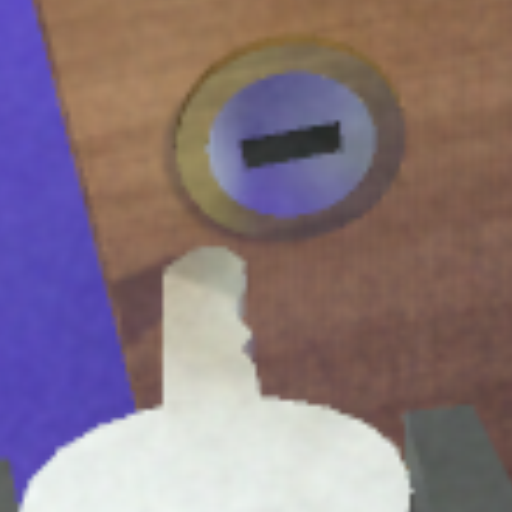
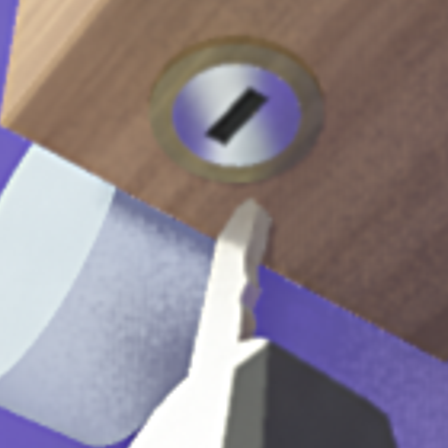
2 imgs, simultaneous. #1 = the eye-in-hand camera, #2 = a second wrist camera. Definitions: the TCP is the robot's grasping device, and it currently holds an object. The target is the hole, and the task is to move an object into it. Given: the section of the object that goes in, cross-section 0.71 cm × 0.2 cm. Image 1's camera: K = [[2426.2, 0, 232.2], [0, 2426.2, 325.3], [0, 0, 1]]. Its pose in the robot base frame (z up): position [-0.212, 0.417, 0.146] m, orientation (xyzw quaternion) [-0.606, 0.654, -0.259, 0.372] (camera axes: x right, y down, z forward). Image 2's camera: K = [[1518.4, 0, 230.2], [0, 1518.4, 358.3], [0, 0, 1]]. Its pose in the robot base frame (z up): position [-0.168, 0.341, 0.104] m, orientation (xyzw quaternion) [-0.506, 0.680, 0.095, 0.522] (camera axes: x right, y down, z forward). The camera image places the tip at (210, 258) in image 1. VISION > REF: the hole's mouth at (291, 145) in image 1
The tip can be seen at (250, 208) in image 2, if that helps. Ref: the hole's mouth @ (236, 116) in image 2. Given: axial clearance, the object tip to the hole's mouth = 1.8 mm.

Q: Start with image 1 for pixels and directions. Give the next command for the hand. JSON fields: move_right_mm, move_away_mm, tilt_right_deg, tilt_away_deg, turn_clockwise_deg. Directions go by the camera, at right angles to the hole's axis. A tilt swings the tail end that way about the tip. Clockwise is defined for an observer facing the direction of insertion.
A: {"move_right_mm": 7.7, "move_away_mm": -8.1, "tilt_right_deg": 3, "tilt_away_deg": 7, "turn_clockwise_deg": -5}
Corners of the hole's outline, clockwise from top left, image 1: (239, 140), (338, 121), (343, 150), (245, 169)
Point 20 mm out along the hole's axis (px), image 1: (319, 292)
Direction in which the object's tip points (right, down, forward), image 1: [-0.02, -0.49, 0.87]
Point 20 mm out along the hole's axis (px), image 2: (236, 251)
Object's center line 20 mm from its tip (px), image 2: (226, 337)
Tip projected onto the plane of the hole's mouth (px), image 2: (250, 197)
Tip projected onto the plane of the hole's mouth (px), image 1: (208, 245)

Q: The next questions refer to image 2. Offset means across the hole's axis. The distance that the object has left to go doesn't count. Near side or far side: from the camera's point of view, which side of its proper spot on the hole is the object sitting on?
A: Far side

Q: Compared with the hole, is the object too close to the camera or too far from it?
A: Too far

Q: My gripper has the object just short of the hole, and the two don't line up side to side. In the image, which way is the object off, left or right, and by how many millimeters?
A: Right, 1 mm

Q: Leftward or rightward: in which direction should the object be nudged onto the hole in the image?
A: Leftward
